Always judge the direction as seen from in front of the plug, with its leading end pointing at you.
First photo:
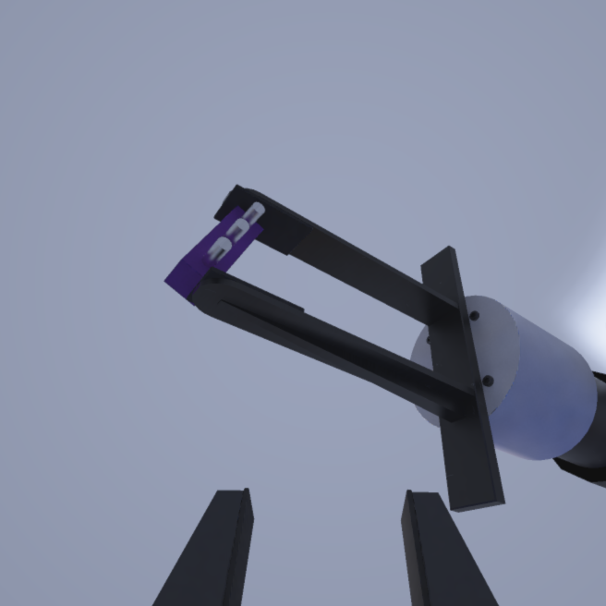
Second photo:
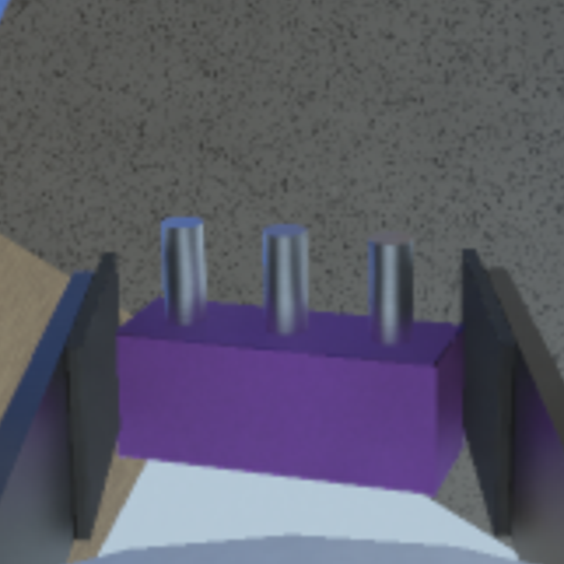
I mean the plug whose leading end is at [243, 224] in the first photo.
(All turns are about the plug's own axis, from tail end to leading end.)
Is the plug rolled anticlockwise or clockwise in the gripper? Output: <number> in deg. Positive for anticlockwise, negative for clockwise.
-19
